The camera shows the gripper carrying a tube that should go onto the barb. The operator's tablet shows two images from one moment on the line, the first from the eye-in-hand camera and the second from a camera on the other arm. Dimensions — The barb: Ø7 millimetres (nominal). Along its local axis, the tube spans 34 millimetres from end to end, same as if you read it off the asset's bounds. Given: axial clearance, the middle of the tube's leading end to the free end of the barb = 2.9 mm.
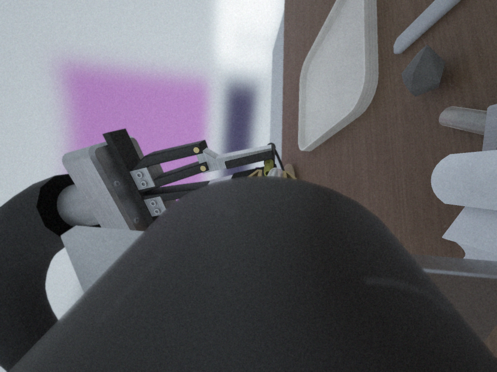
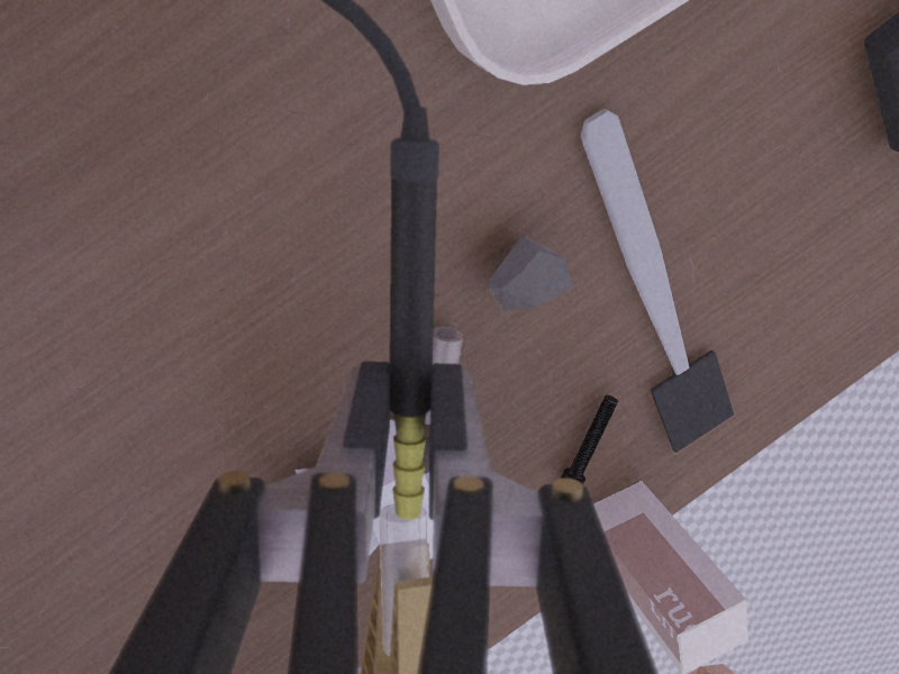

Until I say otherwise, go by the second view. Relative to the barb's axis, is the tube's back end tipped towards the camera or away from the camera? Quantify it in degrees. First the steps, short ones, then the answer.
Leading end at (402, 511)
10 mm back along its center line: (403, 552)
If it were straight, that would be at (402, 549)
The difference has a component of 3.1 px towards the camera
At about 2.45 px/mm, that's 3.1 / 2.45 = 1.3 mm
Its back end leans asin(1.3 / 10) = 7° that way, so its leading end points away from the camera
=> towards, 7°
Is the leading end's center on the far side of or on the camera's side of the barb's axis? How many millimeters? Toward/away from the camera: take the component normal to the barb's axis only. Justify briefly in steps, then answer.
The second view: leading end at (402, 511), barb at (408, 513)
The first view: leading end at (276, 175), barb at (268, 173)
Let g be the gap along the axis, d the offset away from the second view's camera, and s the offset to the right in the second view
s ≈ -1.2 mm
In the second view it looks -0.4 mm out along the axis: 0.86 g - 0.51 d = -0.4
In the first view it looks 5.7 mm across the axis (right is positive): 0.95 d - 0.31 s = 5.7
Solving: g = 2.9 mm, d = 5.6 mm
=> far side, 5.6 mm
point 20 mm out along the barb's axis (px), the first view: (266, 184)
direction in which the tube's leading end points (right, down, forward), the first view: [0.25, -0.38, 0.89]
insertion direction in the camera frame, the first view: [0.12, -0.39, 0.91]
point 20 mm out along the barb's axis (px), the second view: (406, 590)
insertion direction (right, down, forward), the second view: [0.03, -0.94, -0.33]
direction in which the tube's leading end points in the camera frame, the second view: [-0.01, -0.98, -0.21]
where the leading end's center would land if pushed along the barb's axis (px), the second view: (403, 500)
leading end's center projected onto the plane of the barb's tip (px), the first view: (276, 173)
